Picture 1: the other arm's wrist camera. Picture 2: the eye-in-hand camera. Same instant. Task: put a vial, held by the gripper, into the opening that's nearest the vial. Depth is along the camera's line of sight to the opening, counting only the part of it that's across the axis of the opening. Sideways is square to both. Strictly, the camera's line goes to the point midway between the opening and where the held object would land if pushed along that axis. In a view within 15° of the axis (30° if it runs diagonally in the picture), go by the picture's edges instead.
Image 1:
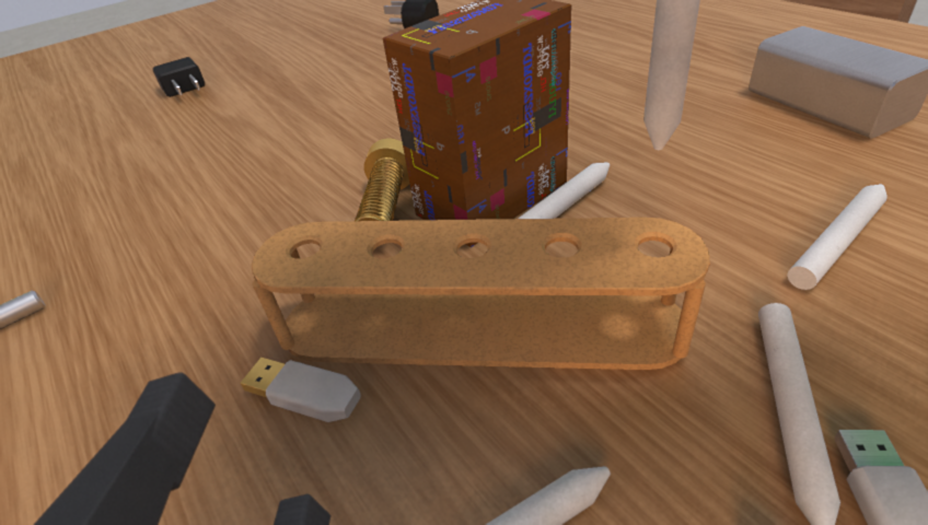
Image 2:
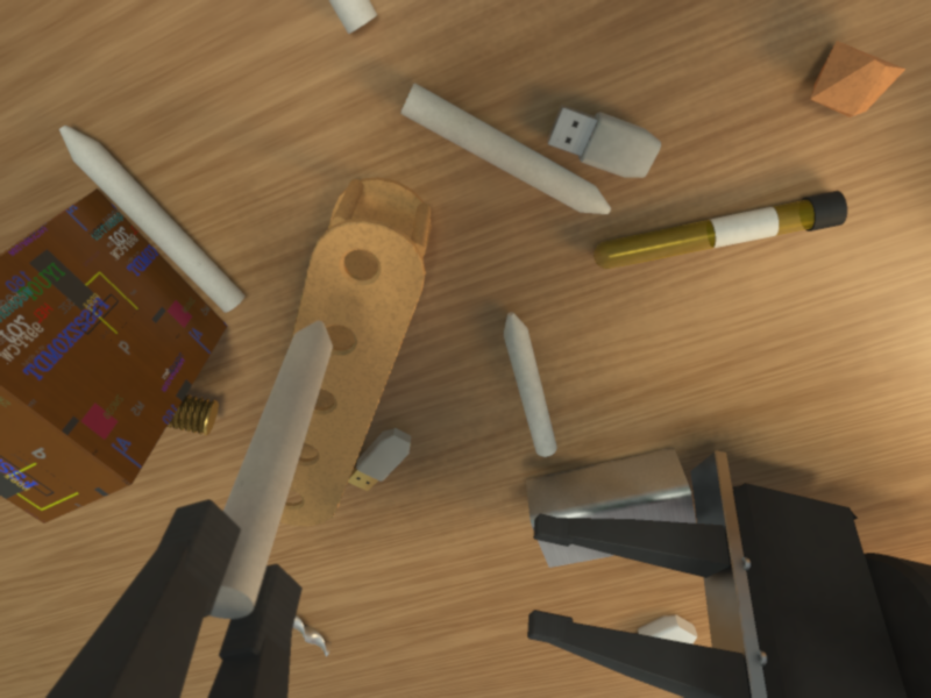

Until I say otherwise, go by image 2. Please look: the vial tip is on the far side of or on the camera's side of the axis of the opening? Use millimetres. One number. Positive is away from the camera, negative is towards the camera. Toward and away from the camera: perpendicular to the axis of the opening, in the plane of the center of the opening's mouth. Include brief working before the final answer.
Image 2: tip at (319, 324), opening at (360, 267)
Image 1: tip at (658, 147), opening at (655, 244)
Let g be the gap along the axis, d the offset away from image 2's camera, and s the offset to the right in image 2
s ≈ -5.4 mm
In image 2 it looks 17.7 mm out along the axis: 0.5 g + 0.87 d + 0.03 s = 17.7
In image 1 it looks 27.6 mm out along the axis: 0.78 g - 0.12 d - 0.61 s = 27.6
Solving: g = 31.5 mm, d = 2.4 mm
So: +2.4
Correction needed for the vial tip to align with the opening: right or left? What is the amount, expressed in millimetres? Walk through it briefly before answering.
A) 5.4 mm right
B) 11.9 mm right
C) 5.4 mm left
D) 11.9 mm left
Tip at (319, 324), opening at (360, 267)
Gap along the axis ≈ 31.4 mm
Pushed straight in, it lands at (340, 267)
Its miss has a component of 18.1 px left
Scale that way ≈ 3.34 px/mm
Offset = 18.1 / 3.34 = 5.4 mm
So: A
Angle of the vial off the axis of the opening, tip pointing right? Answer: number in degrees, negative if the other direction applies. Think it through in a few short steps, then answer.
Tip at (319, 324)
50 mm back along its center line: (267, 470)
If it were straight, that would be at (265, 467)
The difference has a component of 3.4 px right
At about 5.32 px/mm, that's 3.4 / 5.32 = 0.6 mm
Its rear end leans asin(0.6 / 50) = 1° that way, so its tip points left
So: -1
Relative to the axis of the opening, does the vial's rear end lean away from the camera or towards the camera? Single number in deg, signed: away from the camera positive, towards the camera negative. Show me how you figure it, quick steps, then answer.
Tip at (319, 324)
50 mm back along its center line: (267, 470)
If it were straight, that would be at (265, 467)
The difference has a component of 2.1 px away from the camera
At about 3.39 px/mm, that's 2.1 / 3.39 = 0.6 mm
Its rear end leans asin(0.6 / 50) = 1° that way, so its tip points towards the camera
So: +1
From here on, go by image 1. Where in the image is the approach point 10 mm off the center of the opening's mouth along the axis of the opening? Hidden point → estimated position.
(659, 218)
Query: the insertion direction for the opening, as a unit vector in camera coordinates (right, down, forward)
[0.10, 0.75, 0.65]
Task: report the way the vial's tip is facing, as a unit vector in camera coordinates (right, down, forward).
[0.11, 0.75, 0.66]
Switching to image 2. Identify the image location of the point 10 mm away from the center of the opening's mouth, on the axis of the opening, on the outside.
(354, 283)
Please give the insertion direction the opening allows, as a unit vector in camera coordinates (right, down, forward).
[0.01, -0.59, 0.81]
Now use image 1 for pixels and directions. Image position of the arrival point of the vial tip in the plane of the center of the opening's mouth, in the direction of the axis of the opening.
(645, 233)
